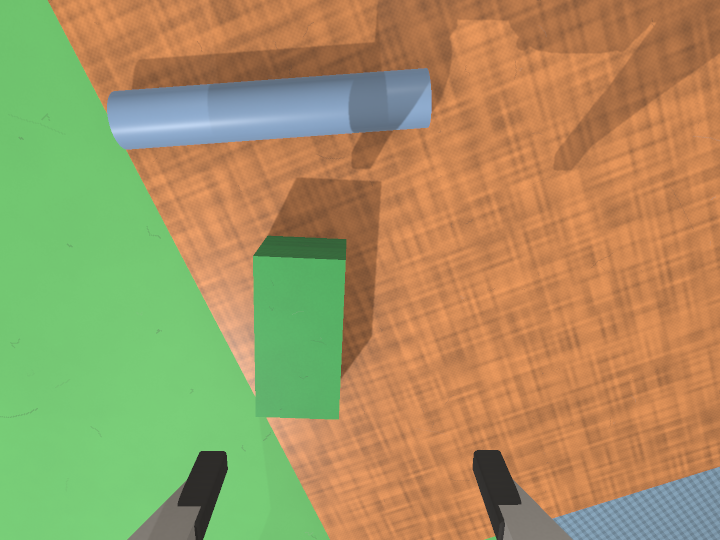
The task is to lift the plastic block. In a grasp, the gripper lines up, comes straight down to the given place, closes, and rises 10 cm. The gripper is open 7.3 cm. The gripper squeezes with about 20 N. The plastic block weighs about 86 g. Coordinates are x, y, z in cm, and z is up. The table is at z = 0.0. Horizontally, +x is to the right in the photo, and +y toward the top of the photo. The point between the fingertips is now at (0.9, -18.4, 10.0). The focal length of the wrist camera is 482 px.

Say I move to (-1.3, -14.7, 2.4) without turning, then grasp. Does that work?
Yes

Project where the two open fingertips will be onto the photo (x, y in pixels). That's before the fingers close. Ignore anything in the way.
(211, 265) and (383, 266)

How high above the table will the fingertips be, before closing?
2.4 cm
